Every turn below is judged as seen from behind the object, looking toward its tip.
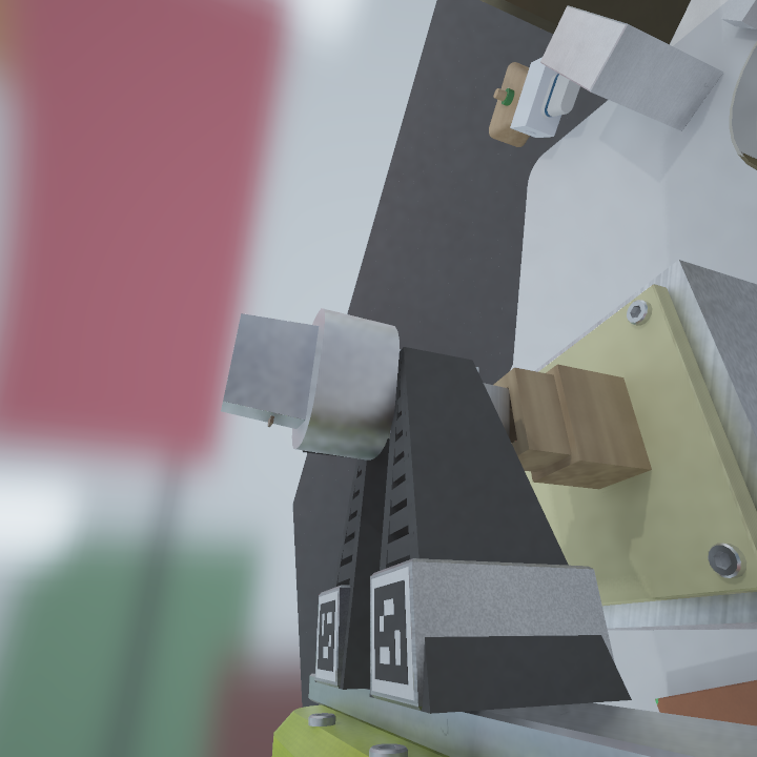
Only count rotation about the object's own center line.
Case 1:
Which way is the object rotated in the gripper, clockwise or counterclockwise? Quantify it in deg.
Clockwise, 11°

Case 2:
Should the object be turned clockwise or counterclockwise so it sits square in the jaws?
Counterclockwise
